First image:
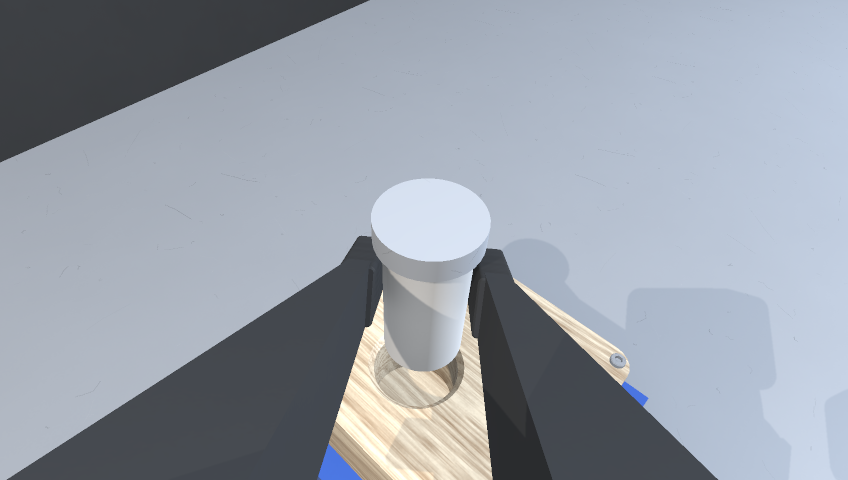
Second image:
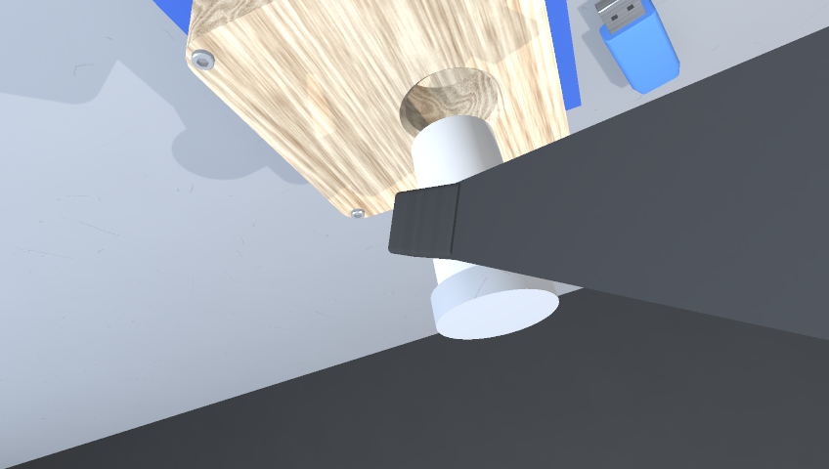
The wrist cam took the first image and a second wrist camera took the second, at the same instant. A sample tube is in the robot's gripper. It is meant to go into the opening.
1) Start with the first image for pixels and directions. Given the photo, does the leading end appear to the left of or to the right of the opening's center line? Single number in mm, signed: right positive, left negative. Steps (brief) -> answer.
Leading end at (422, 338), opening at (416, 364)
Gap along the axis ≈ 12.4 mm
Pushed straight in, it lands at (420, 359)
Its miss has a component of 3.6 px right
Scale that way ≈ 2.88 px/mm
Offset = 3.6 / 2.88 = 1.2 mm
=> +1.2

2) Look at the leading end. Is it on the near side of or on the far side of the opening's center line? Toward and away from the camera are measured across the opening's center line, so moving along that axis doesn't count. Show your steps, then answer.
The first image: leading end at (422, 338), opening at (416, 364)
The second image: leading end at (452, 143), opening at (452, 109)
Let g be the gap along the axis, d the offset away from the first image's camera, and s the offset to the right in the first image
s ≈ 1.2 mm
In the first image it looks 8.3 mm out along the axis: 0.53 g + 0.85 d - 0.01 s = 8.3
In the second image it looks 9.6 mm out along the axis: 0.74 g + 0.5 d - 0.45 s = 9.6
Solving: g = 12.3 mm, d = 2.1 mm
=> Far side

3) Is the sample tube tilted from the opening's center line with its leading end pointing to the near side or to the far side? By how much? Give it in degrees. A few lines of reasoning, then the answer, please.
Leading end at (422, 338)
50 mm back along its center line: (429, 233)
If it were straight, that would be at (433, 229)
The difference has a component of 4.2 px to the near side
At about 2.61 px/mm, that's 4.2 / 2.61 = 1.6 mm
Its back end leans asin(1.6 / 50) = 2° that way, so its leading end points to the far side
=> 2° to the far side

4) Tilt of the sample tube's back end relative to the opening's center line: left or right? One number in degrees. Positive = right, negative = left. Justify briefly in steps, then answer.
Leading end at (422, 338)
50 mm back along its center line: (429, 233)
If it were straight, that would be at (433, 229)
The difference has a component of 3.7 px left
At about 3.8 px/mm, that's 3.7 / 3.8 = 1.0 mm
Its back end leans asin(1.0 / 50) = 1° that way, so its leading end points right
=> -1
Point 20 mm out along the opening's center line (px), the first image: (419, 329)
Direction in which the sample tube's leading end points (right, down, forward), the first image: [-0.04, 0.69, 0.72]
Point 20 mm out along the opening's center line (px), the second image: (463, 160)
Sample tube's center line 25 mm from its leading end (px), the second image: (470, 211)
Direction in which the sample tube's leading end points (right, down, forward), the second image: [-0.16, -0.85, 0.51]
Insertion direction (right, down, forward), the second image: [-0.13, -0.86, 0.49]
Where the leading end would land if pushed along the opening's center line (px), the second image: (445, 112)

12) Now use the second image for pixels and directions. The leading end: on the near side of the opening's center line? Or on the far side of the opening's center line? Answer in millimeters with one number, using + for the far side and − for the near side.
+0.6

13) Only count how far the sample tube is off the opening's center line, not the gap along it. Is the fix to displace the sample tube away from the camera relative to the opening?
No

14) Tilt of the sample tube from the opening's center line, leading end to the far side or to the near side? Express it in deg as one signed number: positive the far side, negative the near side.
+1
